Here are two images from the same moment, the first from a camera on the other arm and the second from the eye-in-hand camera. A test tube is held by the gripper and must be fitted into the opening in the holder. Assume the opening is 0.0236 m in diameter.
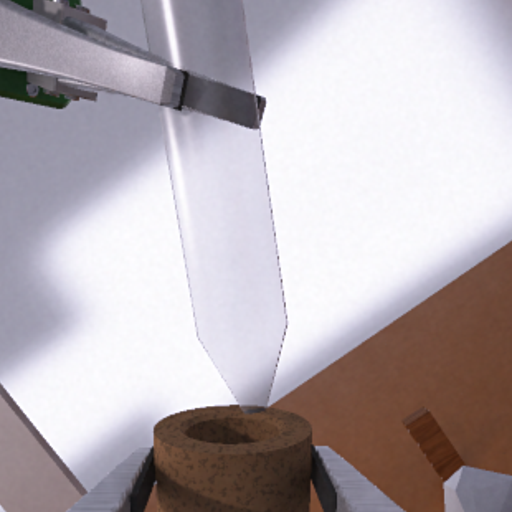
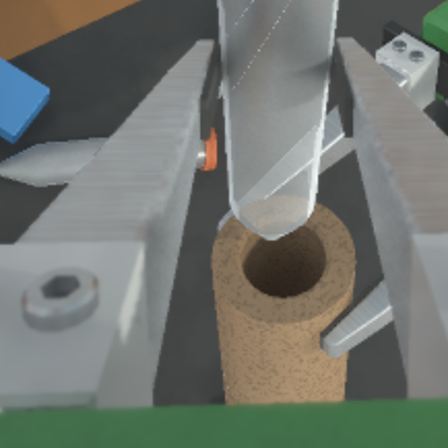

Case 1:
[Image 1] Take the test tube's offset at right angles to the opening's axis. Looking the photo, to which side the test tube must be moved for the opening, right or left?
Left

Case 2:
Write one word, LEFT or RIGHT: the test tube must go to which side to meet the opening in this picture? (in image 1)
LEFT

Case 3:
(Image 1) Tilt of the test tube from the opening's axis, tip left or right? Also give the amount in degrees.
9° right

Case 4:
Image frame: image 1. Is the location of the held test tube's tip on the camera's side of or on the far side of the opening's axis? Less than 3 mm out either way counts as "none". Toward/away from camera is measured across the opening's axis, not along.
none

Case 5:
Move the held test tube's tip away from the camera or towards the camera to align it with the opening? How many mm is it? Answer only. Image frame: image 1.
0.4 mm away

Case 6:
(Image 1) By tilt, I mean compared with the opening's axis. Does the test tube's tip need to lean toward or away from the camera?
It needs to lean away from the camera.

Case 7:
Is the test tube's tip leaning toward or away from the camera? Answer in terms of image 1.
It's leaning toward the camera.
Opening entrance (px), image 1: (232, 426)
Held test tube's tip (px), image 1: (254, 410)
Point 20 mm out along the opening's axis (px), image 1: (231, 347)
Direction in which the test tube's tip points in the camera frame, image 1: [0.16, 0.97, 0.16]
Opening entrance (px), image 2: (283, 254)
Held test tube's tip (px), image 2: (271, 230)
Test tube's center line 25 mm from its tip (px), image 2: (272, 183)
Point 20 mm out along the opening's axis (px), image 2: (283, 207)
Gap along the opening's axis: 4.1 mm
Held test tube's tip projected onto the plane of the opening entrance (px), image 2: (271, 240)
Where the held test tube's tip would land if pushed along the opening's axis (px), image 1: (254, 426)

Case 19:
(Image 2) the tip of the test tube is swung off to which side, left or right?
left

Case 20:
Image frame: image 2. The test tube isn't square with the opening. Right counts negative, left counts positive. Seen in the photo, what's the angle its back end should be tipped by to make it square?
2°
